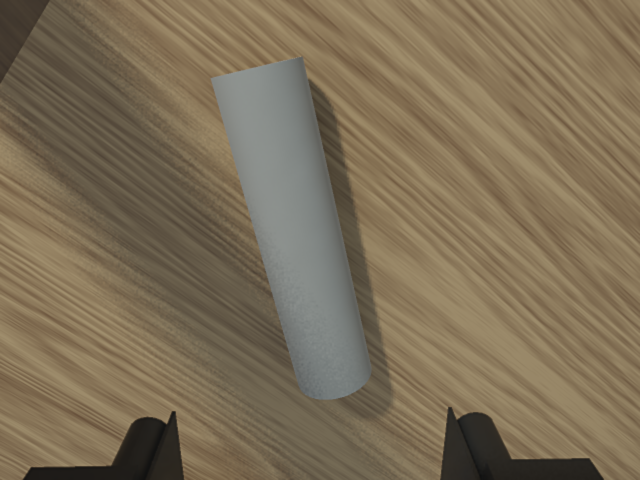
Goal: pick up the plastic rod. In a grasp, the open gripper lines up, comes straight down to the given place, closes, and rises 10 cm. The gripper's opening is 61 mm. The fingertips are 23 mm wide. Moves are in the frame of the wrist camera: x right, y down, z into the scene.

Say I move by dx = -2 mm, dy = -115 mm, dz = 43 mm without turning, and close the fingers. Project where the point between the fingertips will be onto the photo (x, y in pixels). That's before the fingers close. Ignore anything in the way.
(309, 31)

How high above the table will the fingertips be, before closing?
15 mm

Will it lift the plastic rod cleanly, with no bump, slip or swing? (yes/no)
no

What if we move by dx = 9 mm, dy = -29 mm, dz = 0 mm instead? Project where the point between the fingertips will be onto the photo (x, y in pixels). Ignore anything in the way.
(351, 325)

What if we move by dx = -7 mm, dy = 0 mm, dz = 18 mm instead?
(286, 421)
